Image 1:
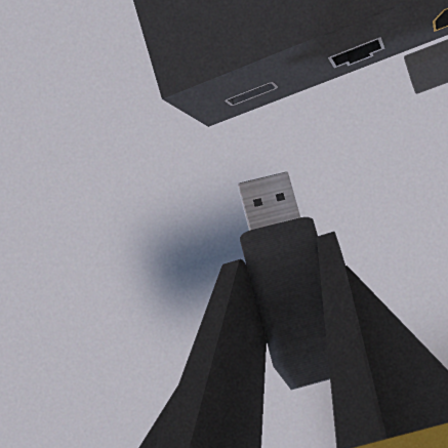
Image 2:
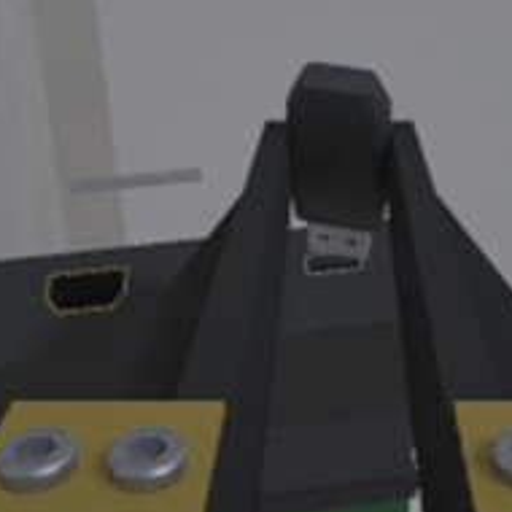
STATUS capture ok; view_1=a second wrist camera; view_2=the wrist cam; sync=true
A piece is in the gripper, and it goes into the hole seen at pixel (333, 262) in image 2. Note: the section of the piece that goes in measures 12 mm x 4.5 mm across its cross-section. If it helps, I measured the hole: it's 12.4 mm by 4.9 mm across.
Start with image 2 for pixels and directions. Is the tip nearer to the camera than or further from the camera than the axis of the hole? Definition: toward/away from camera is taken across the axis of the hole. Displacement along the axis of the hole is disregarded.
nearer
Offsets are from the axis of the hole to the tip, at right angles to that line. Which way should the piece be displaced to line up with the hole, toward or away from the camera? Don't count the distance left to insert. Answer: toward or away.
away
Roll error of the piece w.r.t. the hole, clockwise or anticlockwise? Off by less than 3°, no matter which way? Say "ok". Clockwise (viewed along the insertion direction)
clockwise
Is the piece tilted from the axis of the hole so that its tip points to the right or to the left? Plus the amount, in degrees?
0°
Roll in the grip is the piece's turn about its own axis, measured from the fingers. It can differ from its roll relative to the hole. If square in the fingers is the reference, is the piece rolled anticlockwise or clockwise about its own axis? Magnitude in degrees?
12° clockwise
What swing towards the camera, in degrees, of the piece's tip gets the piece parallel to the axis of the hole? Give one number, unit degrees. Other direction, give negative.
7
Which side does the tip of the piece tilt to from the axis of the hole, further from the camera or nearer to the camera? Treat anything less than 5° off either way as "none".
further
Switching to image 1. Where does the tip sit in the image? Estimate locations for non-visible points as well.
(262, 180)
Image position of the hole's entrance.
(251, 93)
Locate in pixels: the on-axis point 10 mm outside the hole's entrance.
(262, 129)
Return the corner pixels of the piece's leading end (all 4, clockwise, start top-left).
(237, 182), (287, 170), (287, 177), (238, 189)
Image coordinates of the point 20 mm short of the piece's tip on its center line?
(284, 260)
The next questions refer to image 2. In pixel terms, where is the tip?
(339, 246)
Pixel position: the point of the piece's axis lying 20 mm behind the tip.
(339, 186)
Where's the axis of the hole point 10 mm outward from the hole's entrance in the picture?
(332, 234)
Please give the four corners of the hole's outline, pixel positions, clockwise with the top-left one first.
(306, 257), (357, 251), (360, 267), (308, 273)
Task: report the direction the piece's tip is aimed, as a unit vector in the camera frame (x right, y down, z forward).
[0.00, 0.63, 0.78]
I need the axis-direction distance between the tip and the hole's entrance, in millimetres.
26.6
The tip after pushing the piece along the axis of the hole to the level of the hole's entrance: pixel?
(341, 324)
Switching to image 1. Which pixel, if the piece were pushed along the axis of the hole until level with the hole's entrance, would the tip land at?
(230, 73)
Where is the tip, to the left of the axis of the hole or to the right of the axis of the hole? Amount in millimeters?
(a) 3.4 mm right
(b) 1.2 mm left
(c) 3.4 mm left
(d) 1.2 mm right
c
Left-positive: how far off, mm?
3.4 mm
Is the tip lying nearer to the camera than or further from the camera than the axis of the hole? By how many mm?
17.6 mm nearer
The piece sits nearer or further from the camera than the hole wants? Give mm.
Nearer, 17.6 mm.
